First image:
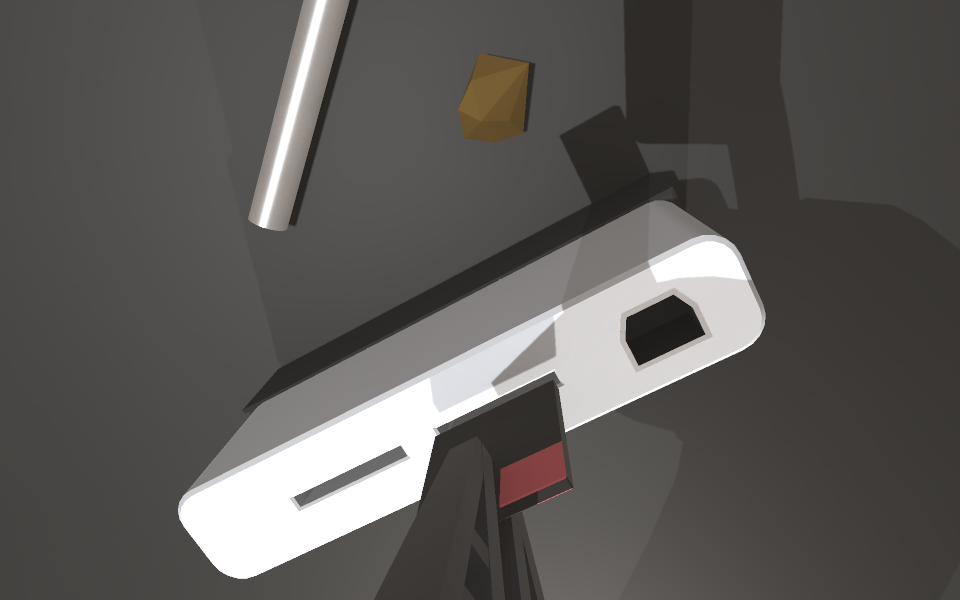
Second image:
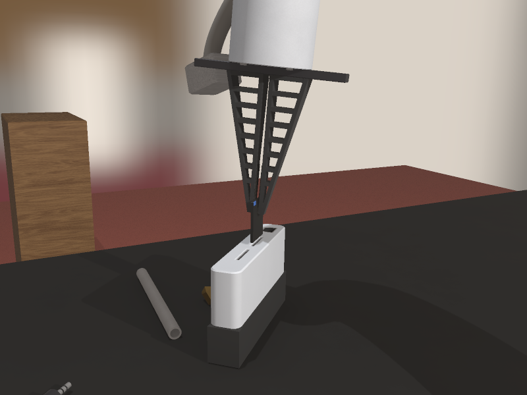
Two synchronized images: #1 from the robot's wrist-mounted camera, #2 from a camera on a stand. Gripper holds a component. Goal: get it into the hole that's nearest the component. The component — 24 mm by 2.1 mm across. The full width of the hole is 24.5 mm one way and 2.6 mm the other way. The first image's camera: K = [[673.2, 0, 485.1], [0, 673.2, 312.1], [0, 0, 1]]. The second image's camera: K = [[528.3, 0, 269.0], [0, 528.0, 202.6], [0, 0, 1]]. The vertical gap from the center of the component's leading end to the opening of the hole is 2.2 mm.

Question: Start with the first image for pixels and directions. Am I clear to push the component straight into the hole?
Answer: Yes. It's lined up and straight, so push it straight in.
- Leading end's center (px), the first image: (496, 412)
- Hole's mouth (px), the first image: (497, 406)
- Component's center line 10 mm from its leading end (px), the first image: (494, 439)
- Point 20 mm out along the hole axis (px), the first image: (494, 463)
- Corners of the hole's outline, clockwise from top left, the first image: (436, 429), (554, 372), (560, 383), (443, 440)
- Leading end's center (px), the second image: (256, 238)
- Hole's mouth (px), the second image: (256, 241)
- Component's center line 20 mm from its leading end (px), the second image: (257, 213)
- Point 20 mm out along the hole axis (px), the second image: (257, 216)
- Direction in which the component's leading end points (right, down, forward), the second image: [-0.02, 0.97, 0.24]
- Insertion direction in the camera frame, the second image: [-0.02, 0.97, 0.25]
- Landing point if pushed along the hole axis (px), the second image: (256, 241)
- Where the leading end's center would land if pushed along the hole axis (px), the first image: (496, 407)
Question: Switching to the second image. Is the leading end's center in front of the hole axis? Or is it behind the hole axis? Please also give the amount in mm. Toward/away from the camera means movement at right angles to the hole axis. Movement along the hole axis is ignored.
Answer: 0 mm
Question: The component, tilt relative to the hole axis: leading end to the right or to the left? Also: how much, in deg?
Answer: 0 deg
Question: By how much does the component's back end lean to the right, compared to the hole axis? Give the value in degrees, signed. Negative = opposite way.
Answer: 0
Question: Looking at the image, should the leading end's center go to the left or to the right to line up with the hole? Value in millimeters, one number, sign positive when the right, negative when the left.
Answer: 0
